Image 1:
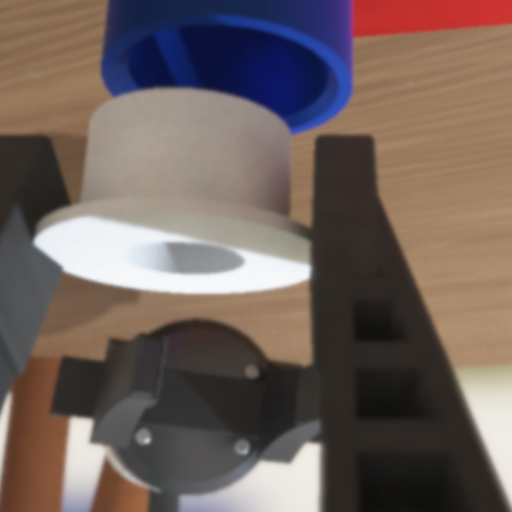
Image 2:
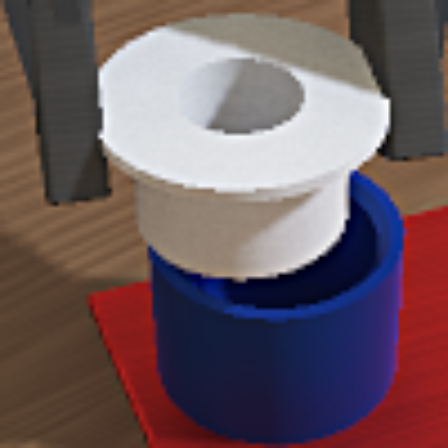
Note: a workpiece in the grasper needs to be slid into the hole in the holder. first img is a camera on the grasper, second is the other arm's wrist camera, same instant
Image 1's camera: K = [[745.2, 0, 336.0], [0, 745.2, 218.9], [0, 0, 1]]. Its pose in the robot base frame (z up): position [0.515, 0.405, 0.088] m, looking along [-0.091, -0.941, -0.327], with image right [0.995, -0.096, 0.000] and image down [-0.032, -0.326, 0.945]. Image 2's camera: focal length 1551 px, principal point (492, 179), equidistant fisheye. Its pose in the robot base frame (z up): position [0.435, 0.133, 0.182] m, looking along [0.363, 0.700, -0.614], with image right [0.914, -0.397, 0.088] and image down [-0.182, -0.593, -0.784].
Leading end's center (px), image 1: (193, 136)
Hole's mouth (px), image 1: (229, 87)
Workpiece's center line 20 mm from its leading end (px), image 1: (184, 259)
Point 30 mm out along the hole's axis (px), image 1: (219, 272)
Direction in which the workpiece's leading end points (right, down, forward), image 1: [0.00, -0.95, 0.33]
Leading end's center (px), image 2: (241, 207)
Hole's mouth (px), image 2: (275, 230)
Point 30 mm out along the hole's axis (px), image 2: (276, 65)
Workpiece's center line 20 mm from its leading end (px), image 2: (239, 95)
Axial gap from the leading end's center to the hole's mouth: 7.4 mm
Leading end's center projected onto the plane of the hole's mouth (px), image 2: (242, 246)
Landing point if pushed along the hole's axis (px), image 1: (196, 95)
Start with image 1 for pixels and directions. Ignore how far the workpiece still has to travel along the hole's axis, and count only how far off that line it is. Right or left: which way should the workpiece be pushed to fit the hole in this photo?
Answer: It should be pushed to the right.
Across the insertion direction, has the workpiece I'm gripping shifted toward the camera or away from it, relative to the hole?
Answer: It has shifted away from the camera.
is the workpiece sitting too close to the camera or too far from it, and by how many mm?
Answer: too far from the camera, 3.5 mm
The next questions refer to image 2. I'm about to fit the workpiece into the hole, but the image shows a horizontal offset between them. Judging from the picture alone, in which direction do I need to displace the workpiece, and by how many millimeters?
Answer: Right, 5.1 mm.
